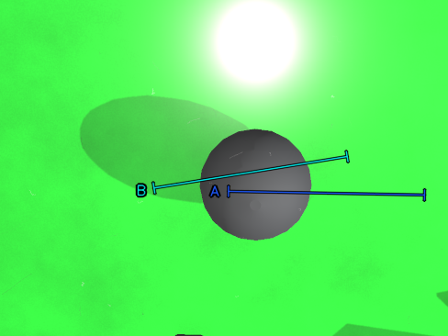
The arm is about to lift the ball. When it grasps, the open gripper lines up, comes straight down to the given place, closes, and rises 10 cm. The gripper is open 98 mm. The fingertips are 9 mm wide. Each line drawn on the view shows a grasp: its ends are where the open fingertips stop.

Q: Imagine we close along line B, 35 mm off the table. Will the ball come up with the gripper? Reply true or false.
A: true
